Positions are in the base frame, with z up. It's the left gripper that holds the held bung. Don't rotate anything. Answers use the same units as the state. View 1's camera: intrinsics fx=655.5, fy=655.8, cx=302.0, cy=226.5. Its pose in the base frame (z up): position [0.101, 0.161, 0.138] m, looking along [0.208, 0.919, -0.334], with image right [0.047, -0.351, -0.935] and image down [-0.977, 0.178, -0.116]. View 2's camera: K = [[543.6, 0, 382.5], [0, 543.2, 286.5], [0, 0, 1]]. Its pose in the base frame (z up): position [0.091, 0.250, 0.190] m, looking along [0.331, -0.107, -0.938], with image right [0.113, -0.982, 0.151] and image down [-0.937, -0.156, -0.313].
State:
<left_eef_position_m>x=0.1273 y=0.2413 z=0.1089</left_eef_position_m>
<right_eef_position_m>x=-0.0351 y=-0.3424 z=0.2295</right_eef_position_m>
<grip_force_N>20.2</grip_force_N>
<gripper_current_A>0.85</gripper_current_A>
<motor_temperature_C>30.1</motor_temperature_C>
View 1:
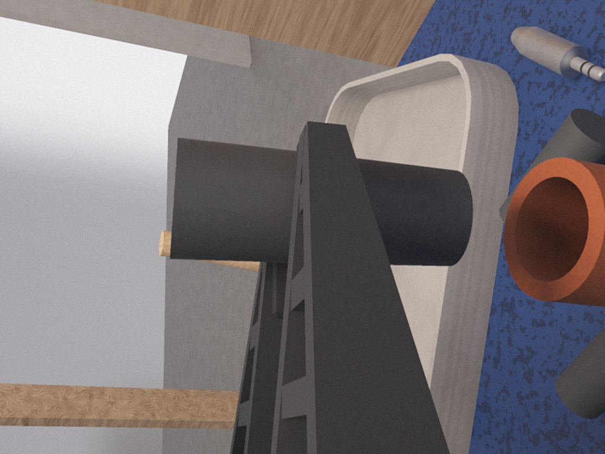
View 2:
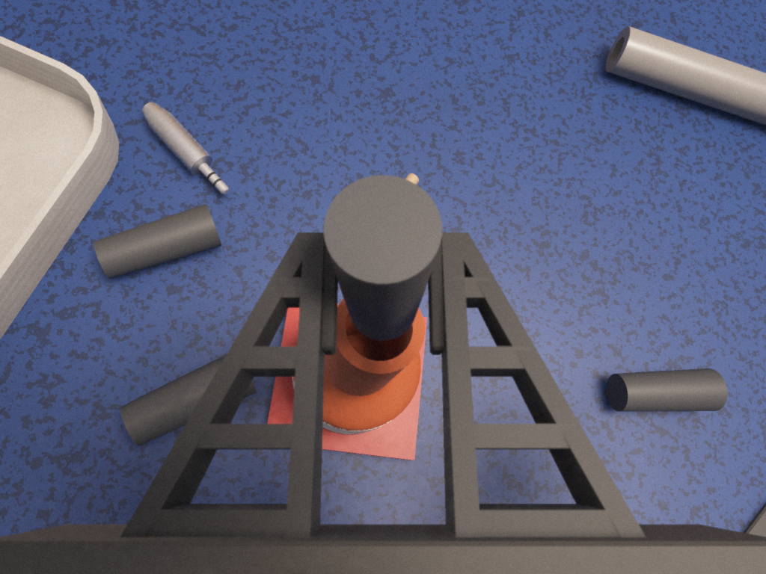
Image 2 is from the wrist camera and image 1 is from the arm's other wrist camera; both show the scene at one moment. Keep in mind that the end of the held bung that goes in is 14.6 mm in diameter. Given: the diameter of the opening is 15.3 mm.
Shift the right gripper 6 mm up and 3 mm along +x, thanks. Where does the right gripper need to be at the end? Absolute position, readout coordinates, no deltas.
x=-0.0321 y=-0.3424 z=0.2355

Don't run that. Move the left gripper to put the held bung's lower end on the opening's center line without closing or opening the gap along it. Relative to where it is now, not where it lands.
x=0.0000 y=-0.0016 z=0.0000
